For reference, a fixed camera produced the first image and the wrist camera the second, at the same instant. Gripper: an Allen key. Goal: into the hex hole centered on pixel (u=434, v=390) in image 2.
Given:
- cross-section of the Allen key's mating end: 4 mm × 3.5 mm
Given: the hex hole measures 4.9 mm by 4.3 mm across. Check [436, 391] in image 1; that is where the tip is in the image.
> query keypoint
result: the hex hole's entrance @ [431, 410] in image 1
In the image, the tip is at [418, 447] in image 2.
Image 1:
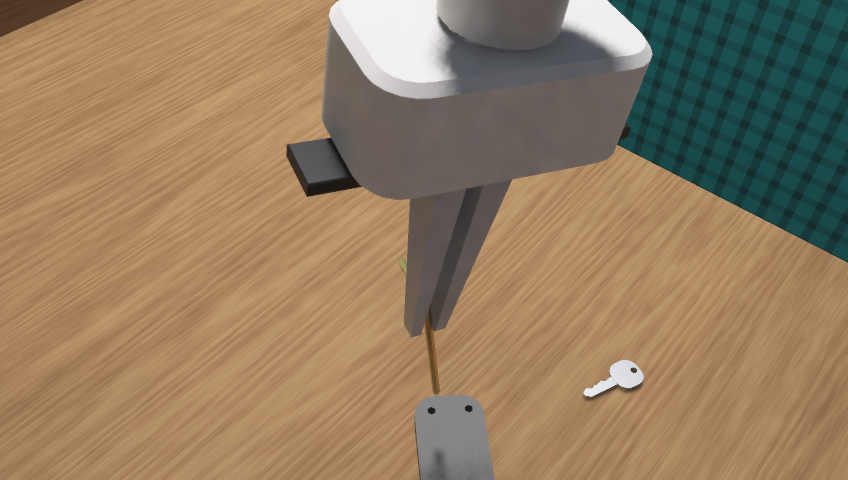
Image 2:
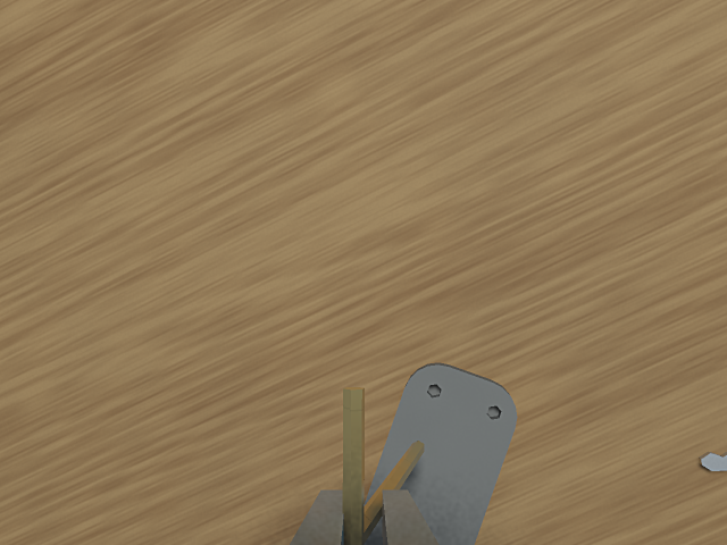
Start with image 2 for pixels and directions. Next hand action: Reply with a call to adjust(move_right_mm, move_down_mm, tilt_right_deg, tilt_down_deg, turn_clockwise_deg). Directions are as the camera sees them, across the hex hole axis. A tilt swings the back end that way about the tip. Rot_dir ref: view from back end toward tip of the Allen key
adjust(4.0, -10.4, 7, 1, 19)
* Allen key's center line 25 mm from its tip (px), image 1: [433, 365]
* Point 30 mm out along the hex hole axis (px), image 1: [434, 380]
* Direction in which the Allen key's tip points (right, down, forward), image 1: [0.07, 0.66, 0.75]
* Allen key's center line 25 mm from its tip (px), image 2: [403, 468]
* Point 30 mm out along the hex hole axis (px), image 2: [432, 406]
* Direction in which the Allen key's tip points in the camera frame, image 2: [0.23, 0.03, 0.97]
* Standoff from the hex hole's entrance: 36.5 mm
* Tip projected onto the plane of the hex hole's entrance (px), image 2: [422, 421]
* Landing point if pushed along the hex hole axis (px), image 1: [432, 428]
